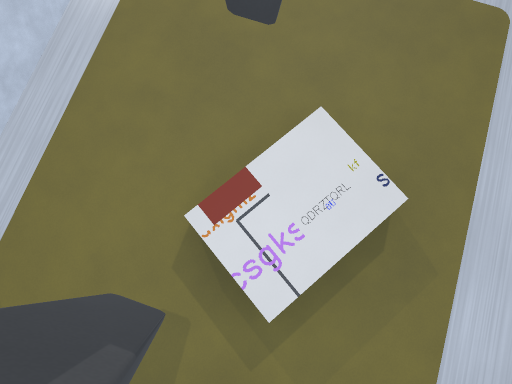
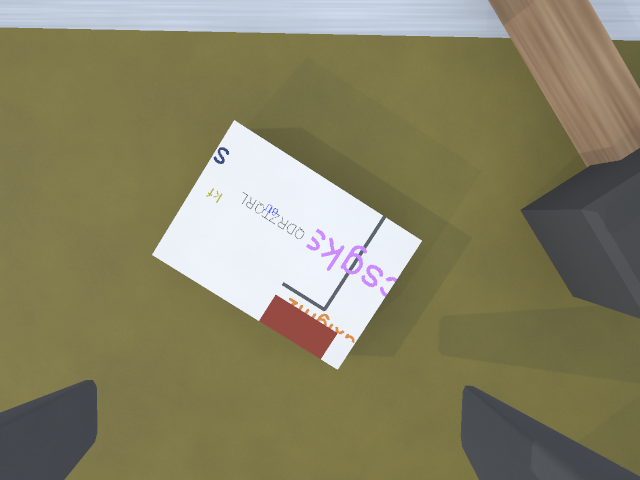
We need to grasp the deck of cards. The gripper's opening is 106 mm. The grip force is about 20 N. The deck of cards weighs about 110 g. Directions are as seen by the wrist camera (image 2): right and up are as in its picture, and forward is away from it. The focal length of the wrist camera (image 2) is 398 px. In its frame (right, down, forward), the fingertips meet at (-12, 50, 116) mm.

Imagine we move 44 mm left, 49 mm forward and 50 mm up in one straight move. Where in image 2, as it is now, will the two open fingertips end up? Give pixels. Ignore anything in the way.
(57, 238) and (313, 243)

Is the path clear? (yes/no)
yes
